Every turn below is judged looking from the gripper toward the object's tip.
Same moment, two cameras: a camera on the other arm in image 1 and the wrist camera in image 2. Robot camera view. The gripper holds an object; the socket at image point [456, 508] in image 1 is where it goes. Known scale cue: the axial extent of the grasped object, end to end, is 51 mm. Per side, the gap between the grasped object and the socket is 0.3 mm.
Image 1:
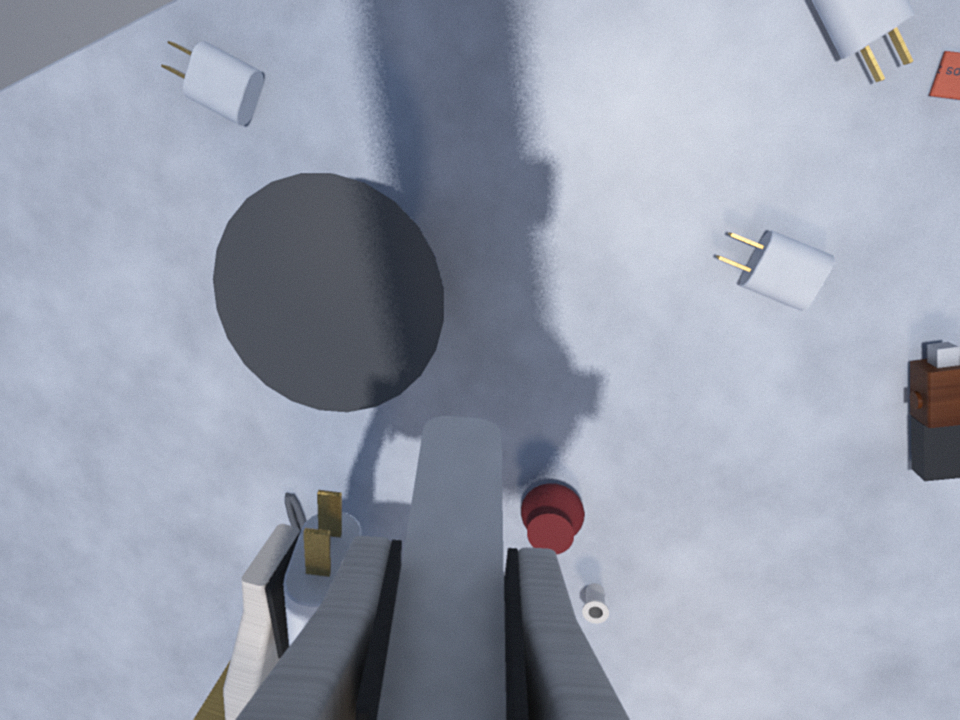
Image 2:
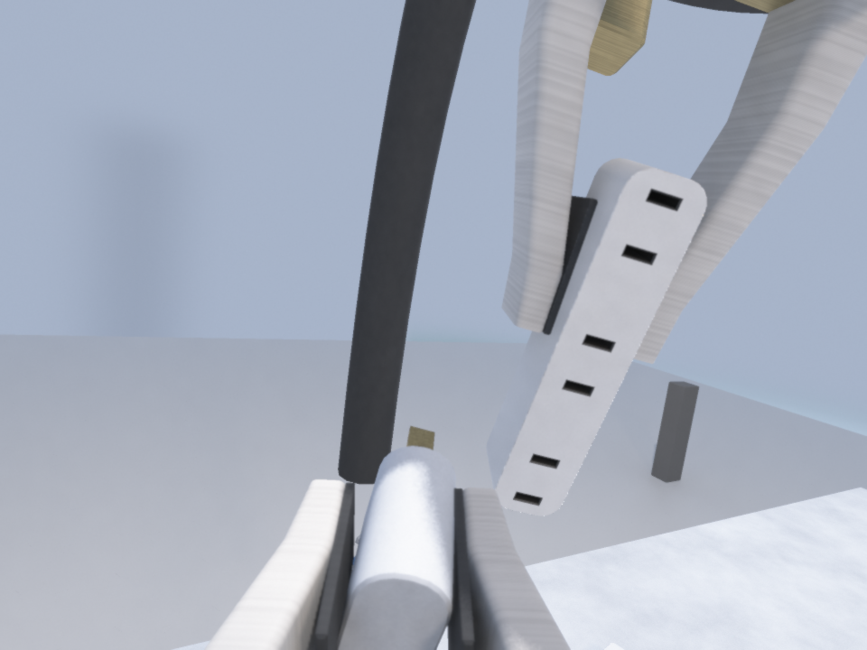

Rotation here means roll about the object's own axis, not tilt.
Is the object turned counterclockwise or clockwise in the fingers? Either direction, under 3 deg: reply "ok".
clockwise
